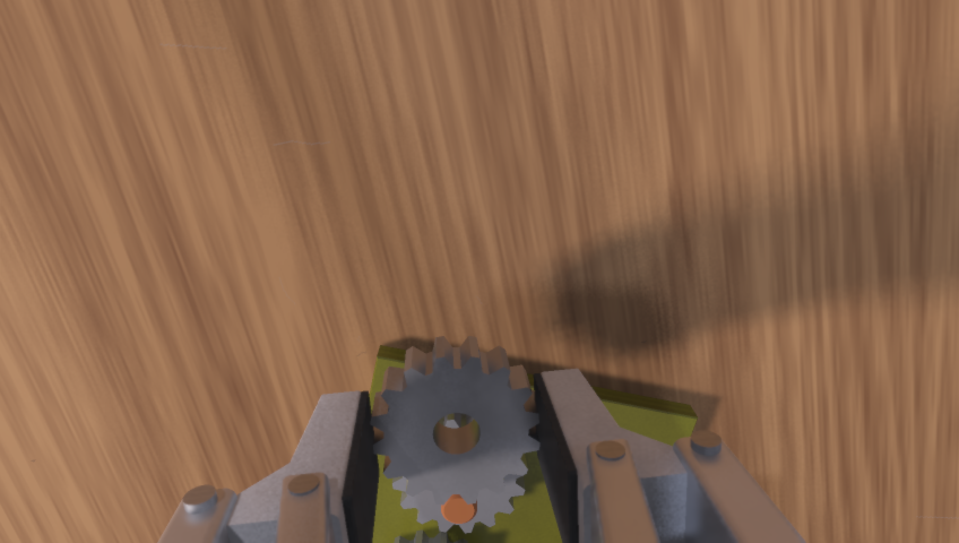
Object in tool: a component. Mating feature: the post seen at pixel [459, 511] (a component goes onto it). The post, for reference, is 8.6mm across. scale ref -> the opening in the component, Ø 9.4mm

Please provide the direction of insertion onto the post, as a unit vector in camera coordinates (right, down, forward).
[-0.02, -0.31, 0.95]
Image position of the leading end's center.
[455, 408]
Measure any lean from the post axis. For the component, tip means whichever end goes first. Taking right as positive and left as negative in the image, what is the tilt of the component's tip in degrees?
-3°
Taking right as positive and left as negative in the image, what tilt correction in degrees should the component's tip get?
3°
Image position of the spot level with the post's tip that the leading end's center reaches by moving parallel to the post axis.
[455, 395]
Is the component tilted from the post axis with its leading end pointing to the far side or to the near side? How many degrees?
0°
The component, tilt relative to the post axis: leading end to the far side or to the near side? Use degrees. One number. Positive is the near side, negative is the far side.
0
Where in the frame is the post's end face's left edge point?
[443, 510]
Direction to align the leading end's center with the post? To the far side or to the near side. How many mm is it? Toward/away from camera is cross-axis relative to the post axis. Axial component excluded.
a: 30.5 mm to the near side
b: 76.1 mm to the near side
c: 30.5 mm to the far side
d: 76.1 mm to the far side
c
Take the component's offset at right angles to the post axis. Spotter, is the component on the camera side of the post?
Yes
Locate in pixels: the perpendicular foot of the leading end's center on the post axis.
[458, 527]
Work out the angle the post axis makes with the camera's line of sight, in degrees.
40°
